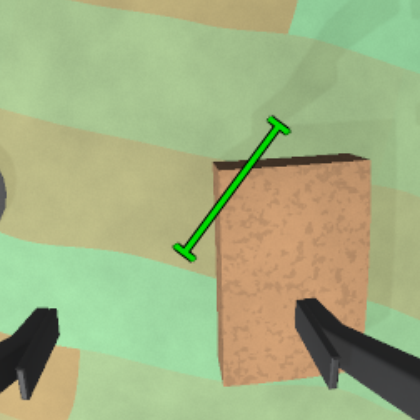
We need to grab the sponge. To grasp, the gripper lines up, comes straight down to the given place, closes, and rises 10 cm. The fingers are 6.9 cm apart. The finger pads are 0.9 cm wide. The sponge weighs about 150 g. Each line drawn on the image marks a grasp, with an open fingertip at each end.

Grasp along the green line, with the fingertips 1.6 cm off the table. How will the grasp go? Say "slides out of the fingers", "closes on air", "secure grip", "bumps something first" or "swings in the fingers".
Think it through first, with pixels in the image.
Open fingertips: [184, 252] and [278, 125]
Way in: clear.
The fingers overlap it by 1.3 cm from their tips.
They meet a corner or a slope.
That's too steep for friction to hold.
Answer: slides out of the fingers
